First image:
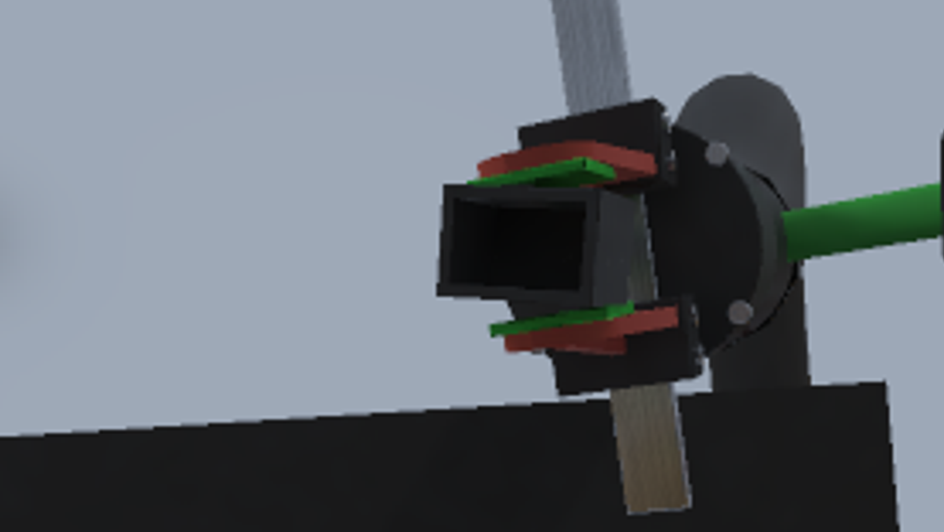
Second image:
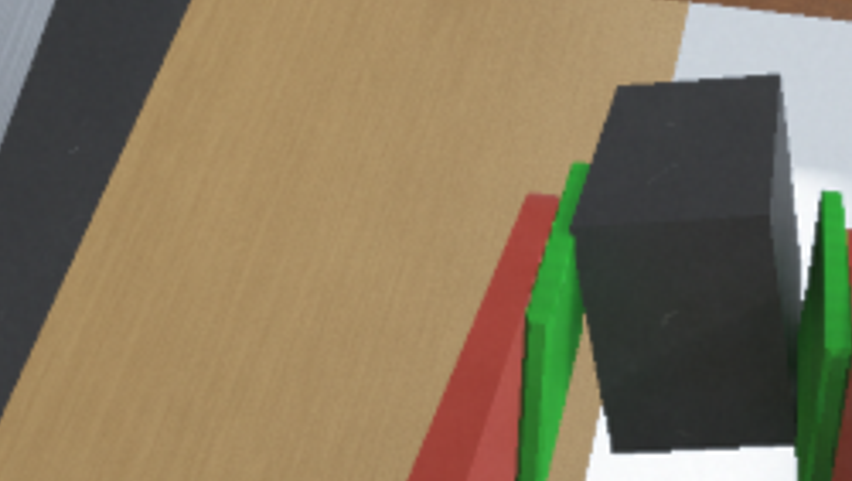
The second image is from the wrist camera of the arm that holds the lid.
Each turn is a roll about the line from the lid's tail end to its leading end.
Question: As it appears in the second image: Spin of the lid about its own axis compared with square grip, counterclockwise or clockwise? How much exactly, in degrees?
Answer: Counterclockwise, 12.8°

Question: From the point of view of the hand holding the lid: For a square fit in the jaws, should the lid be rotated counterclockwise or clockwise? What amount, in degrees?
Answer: Clockwise, 12.8°

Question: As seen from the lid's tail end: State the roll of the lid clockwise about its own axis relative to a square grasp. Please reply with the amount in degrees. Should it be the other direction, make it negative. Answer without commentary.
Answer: -12.8

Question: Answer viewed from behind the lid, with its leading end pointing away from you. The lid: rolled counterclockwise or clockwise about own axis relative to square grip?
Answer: Counterclockwise
